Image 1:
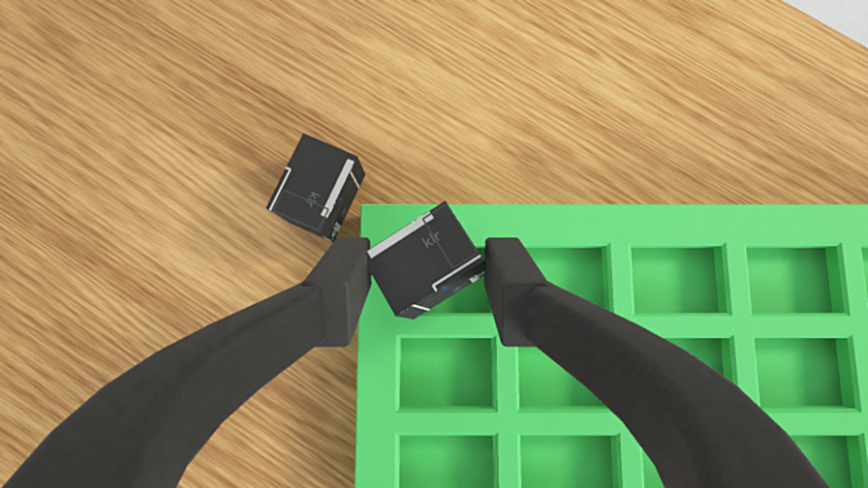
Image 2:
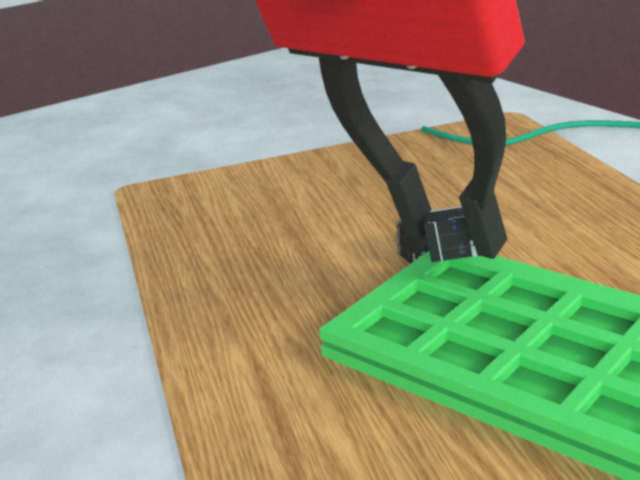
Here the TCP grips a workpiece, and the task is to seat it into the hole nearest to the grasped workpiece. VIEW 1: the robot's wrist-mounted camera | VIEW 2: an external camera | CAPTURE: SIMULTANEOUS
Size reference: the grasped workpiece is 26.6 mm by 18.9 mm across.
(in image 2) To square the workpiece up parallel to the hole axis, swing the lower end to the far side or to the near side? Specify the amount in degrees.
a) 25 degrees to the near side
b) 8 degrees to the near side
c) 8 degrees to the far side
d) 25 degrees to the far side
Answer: c
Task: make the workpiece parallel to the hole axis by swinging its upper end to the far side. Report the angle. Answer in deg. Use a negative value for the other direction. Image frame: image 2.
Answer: -8
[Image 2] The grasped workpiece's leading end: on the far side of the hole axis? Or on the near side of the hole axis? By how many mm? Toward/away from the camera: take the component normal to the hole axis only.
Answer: far side, 4 mm
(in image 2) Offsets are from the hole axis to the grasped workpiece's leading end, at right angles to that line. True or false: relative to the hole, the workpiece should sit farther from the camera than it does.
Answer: False
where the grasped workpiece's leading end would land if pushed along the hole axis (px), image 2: [459, 268]
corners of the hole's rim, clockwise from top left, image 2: [426, 273], [449, 256], [498, 270], [476, 289]
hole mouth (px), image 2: [462, 272]
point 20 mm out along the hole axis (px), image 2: [461, 236]
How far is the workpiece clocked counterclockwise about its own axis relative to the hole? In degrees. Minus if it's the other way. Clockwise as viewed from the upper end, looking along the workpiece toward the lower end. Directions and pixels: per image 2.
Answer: 31
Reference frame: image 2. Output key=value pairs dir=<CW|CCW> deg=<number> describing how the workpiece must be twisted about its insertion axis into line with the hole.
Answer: dir=CW deg=31
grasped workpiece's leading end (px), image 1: [435, 268]
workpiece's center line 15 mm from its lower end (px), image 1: [425, 260]
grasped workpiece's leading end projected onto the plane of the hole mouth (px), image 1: [435, 271]
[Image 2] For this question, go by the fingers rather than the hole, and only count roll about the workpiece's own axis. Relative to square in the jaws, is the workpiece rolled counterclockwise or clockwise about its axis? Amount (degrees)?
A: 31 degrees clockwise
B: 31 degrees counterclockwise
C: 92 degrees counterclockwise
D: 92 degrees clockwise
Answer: B
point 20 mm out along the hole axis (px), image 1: [447, 272]
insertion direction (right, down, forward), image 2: [0.09, 0.89, 0.45]
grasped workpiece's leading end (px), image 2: [458, 251]
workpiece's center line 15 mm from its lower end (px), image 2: [453, 223]
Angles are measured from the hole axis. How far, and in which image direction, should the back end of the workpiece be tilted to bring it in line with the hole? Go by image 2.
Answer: 8° to the right
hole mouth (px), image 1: [446, 278]
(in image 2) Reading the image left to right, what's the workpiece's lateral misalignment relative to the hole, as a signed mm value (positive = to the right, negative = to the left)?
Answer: -1 mm
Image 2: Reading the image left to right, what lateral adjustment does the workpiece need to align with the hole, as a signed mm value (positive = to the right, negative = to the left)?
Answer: +1 mm
